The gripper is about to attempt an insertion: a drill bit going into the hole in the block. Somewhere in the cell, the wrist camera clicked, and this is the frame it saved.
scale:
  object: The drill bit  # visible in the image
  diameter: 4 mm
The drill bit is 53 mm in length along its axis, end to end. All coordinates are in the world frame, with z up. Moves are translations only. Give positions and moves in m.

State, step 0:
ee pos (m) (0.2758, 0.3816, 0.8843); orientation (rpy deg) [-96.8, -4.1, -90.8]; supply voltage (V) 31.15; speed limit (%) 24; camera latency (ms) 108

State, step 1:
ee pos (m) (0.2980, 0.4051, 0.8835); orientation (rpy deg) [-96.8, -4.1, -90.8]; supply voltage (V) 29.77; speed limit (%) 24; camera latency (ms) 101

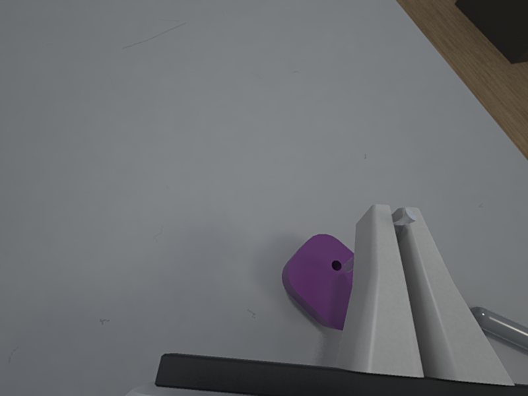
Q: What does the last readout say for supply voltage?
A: 29.77 V
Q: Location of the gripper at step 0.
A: (0.2758, 0.3816, 0.8843)
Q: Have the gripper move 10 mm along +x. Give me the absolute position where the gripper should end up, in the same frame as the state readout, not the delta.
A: (0.3080, 0.4051, 0.8835)
